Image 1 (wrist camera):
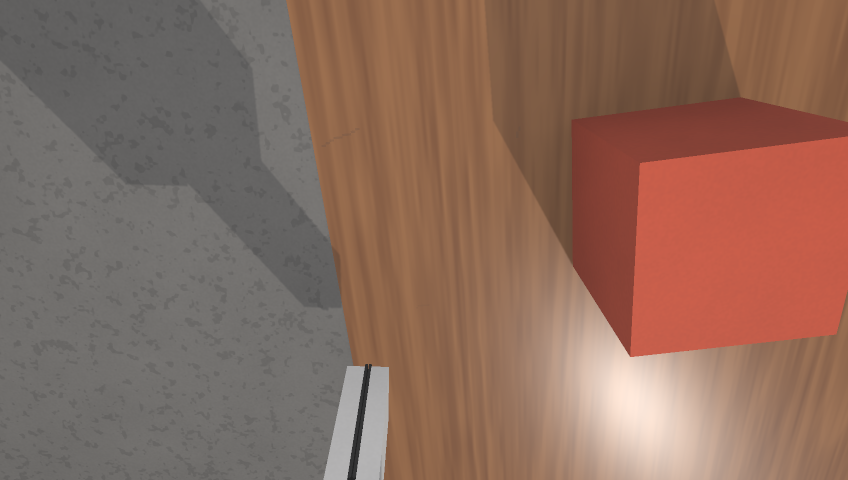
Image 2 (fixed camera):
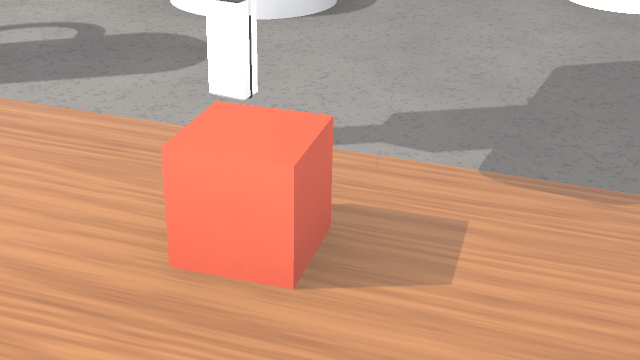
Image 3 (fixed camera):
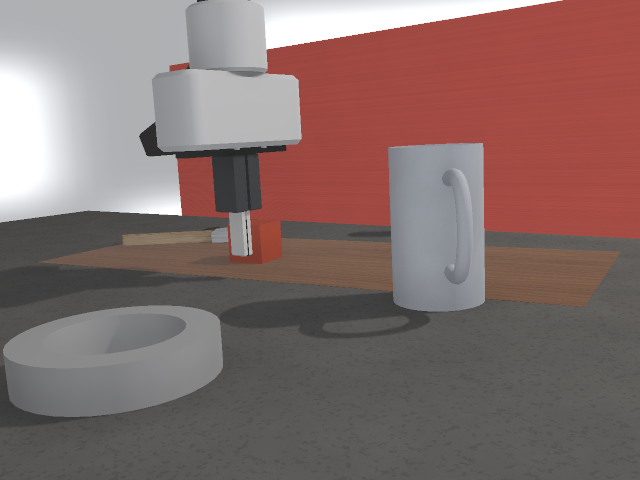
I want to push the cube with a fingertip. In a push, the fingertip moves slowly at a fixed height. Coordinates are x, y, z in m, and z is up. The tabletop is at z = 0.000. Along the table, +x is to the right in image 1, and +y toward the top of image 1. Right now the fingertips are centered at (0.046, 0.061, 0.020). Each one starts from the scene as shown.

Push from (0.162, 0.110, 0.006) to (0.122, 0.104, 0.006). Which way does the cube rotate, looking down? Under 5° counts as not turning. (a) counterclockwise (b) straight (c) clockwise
c

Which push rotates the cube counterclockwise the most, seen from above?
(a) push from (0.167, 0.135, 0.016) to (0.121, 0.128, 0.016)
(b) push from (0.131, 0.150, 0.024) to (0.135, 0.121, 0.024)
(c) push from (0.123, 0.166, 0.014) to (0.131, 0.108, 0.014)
(a)

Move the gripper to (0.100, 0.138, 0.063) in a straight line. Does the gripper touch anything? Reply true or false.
false
